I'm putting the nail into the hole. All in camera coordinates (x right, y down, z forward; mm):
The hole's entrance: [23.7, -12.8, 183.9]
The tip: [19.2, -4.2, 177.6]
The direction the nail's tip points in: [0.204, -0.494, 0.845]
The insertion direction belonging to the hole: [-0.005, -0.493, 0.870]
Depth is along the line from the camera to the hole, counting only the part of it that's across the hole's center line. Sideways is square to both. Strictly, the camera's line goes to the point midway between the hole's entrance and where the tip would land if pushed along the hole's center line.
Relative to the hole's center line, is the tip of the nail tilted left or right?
Right

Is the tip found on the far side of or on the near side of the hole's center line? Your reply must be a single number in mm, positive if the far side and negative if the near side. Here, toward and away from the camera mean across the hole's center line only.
3.0

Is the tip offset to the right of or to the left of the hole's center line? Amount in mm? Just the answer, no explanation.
Left, 5.5 mm
